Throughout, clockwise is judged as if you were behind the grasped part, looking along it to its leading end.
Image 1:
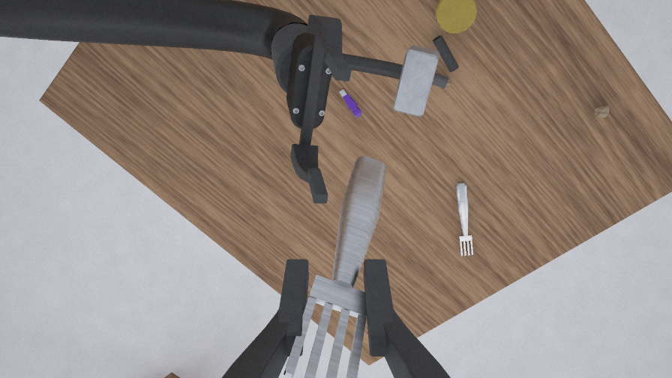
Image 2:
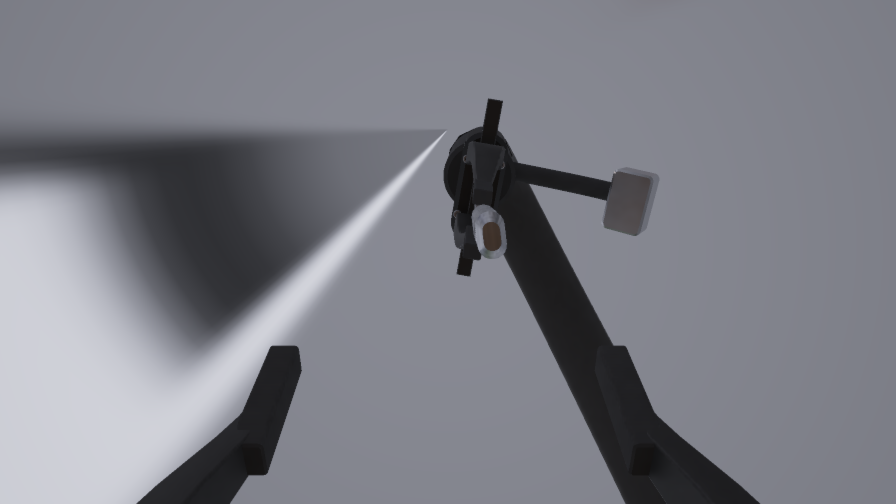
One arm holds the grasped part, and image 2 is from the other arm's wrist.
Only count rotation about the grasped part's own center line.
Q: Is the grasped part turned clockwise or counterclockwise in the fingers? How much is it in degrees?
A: 17.1° clockwise
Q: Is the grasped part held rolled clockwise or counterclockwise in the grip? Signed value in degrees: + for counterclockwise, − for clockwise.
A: -17.1
